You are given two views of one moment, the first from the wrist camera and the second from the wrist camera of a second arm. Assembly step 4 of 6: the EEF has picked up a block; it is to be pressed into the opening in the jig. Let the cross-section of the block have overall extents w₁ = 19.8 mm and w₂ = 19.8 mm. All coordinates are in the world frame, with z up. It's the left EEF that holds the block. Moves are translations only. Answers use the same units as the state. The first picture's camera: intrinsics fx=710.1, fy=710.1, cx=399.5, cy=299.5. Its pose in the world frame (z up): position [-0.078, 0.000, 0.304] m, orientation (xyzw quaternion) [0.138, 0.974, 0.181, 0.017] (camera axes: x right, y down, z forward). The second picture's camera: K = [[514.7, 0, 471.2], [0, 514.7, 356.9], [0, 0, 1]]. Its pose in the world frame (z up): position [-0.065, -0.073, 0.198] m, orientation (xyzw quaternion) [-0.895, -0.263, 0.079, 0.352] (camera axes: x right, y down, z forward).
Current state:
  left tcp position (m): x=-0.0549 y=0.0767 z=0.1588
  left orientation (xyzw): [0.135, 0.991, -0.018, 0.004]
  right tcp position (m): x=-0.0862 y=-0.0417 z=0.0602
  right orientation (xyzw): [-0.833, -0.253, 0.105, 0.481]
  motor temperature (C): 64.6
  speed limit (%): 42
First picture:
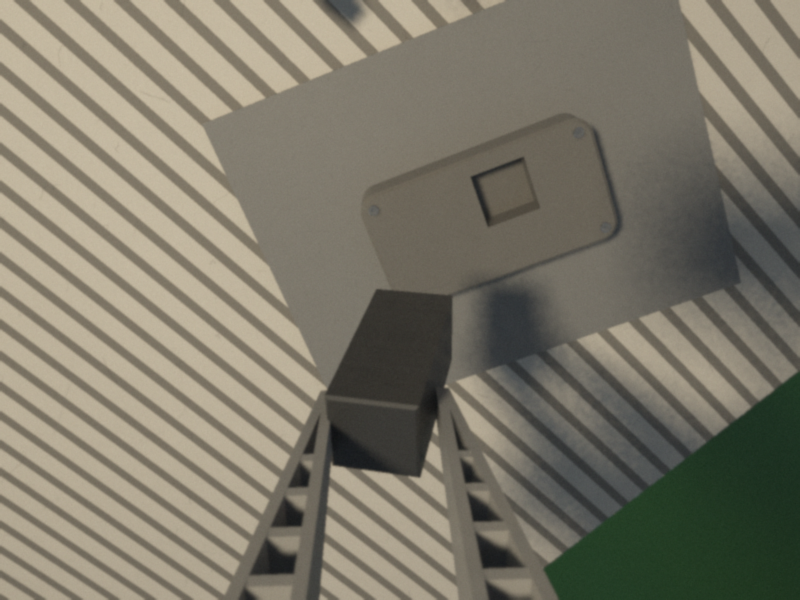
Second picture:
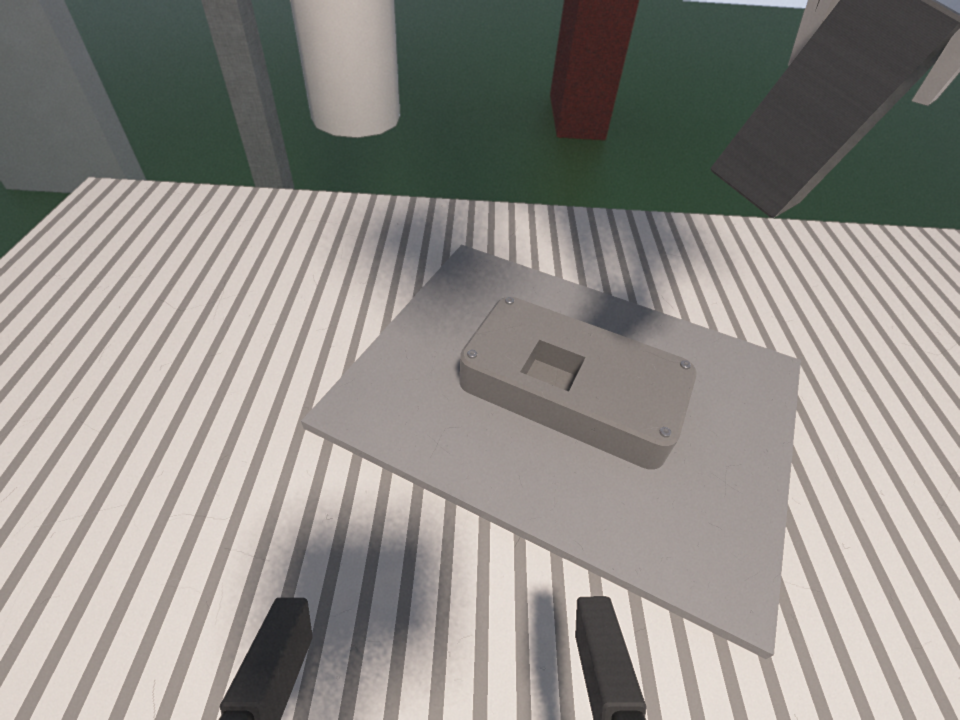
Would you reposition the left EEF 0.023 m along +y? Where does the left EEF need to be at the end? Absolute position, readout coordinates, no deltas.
x=-0.0549 y=0.0997 z=0.1588
